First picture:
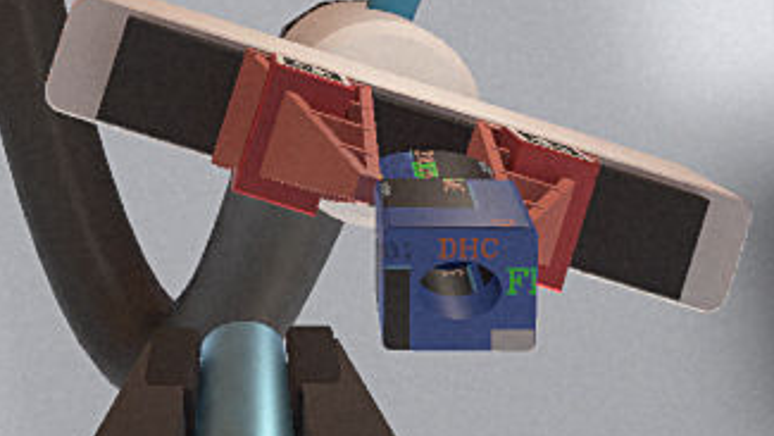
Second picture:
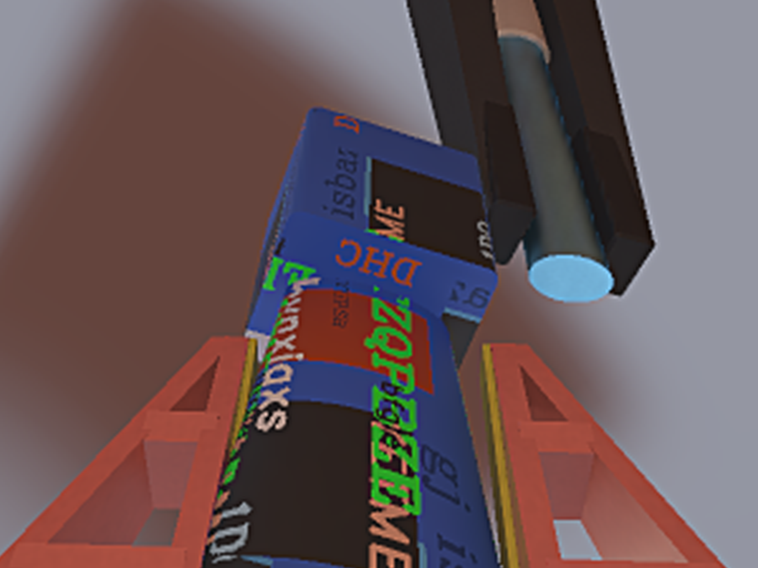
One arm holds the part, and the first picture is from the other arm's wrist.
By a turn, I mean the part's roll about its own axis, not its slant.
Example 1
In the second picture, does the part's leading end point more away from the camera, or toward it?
away

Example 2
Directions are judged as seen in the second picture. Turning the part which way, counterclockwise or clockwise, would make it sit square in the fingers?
counterclockwise
